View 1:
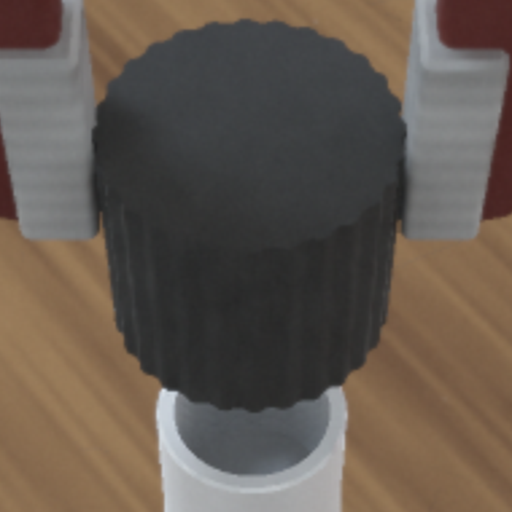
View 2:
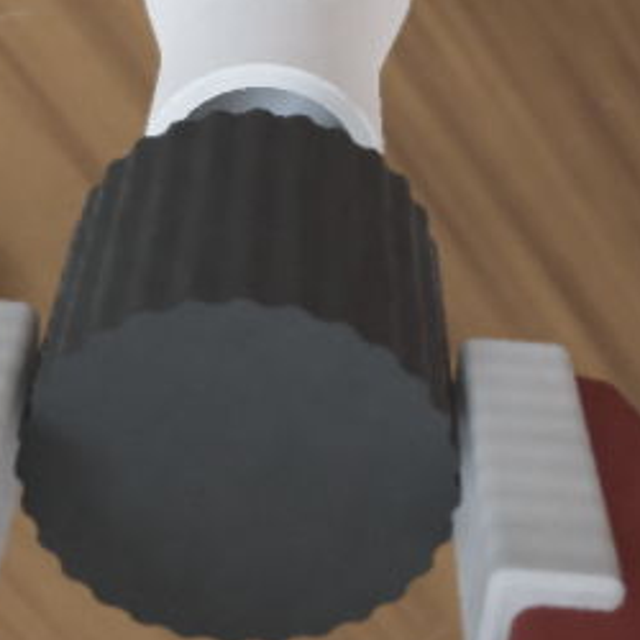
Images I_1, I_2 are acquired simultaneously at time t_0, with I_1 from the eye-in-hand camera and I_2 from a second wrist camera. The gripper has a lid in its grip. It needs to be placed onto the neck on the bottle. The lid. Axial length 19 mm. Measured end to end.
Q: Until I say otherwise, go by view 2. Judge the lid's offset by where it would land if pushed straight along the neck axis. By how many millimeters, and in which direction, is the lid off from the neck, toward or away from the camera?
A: 1.4 mm toward the camera
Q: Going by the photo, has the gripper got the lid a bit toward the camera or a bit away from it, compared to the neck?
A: A bit toward the camera, 1.4 mm.
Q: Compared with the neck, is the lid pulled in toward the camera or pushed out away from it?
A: Pulled in
